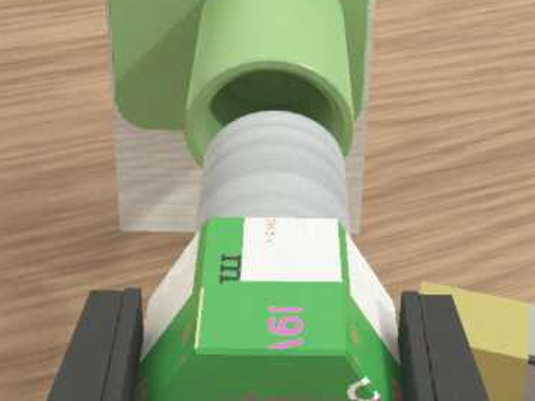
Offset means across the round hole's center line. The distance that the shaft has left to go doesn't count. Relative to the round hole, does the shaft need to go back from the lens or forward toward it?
Back from the lens, 5.1 mm.

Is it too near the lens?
Yes

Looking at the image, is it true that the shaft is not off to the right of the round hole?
No

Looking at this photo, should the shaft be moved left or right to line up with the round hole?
It should be moved left.
